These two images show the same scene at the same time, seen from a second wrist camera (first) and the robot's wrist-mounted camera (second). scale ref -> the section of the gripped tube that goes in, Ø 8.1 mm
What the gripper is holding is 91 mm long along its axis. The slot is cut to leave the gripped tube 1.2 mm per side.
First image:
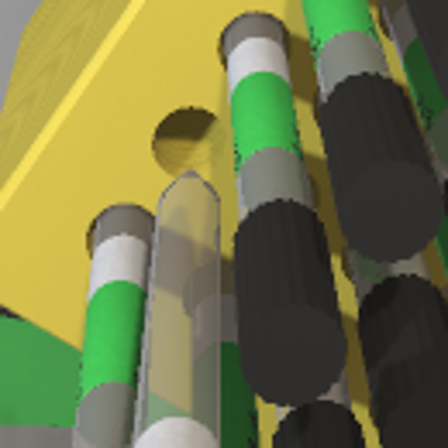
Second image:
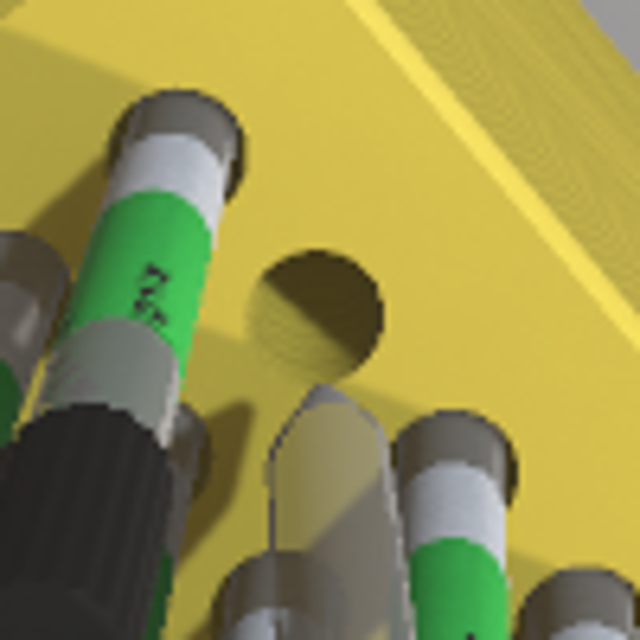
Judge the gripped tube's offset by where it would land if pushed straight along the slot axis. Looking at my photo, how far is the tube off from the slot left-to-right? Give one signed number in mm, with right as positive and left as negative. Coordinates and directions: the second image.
+1.2 mm
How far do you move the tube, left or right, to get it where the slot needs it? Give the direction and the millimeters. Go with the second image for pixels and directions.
1.2 mm left
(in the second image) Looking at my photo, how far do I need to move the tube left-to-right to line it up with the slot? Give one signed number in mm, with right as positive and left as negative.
-1.2 mm
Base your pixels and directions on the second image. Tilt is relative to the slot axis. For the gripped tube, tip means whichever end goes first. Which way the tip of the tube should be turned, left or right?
It should be turned to the right.
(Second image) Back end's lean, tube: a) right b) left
a
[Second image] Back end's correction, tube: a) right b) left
b
